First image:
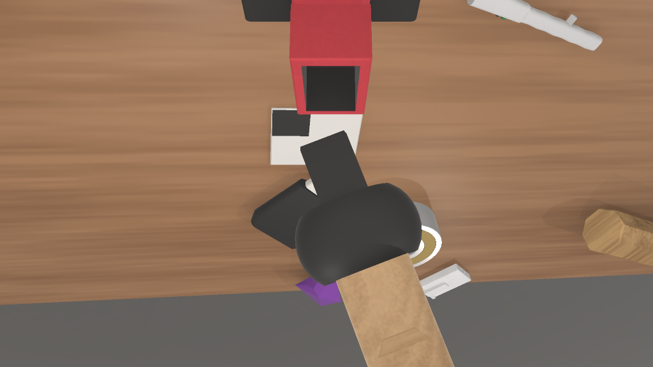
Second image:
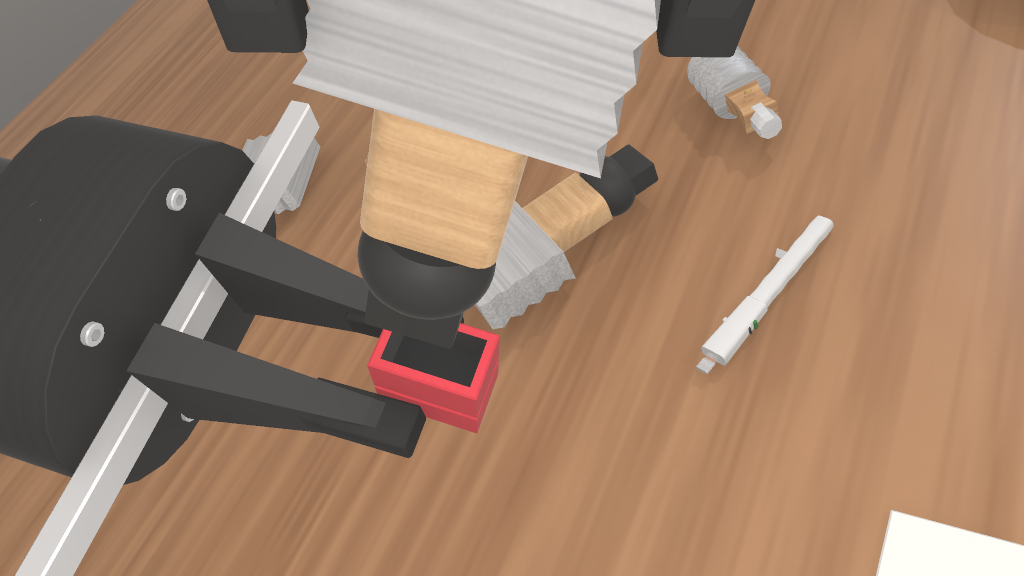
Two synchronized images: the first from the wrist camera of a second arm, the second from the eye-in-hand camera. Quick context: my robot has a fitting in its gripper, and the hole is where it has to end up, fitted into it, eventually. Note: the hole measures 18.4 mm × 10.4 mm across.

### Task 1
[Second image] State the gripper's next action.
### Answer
Swing the fitting's tail end 14° left and 16° towards the camera, pivoting on its tip. Turn it 5° clockwise, as seen from its tail end. Shift the fitting 2.9 mm right. Then slide it straight in.
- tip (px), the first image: (325, 150)
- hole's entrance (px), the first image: (330, 90)
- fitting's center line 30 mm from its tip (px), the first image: (387, 311)
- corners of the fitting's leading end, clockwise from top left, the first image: (300, 146), (343, 130), (346, 152), (309, 166)
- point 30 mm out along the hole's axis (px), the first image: (330, 244)
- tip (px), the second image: (413, 321)
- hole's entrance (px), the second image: (434, 349)
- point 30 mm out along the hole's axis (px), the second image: (424, 278)
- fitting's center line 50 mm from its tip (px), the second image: (464, 81)
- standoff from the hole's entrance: 13.3 mm
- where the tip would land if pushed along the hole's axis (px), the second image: (419, 349)
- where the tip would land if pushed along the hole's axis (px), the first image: (325, 83)

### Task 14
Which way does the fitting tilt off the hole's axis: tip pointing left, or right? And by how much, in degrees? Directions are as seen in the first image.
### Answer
left, 21°

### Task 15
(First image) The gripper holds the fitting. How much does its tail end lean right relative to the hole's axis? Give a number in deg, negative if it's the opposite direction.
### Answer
21
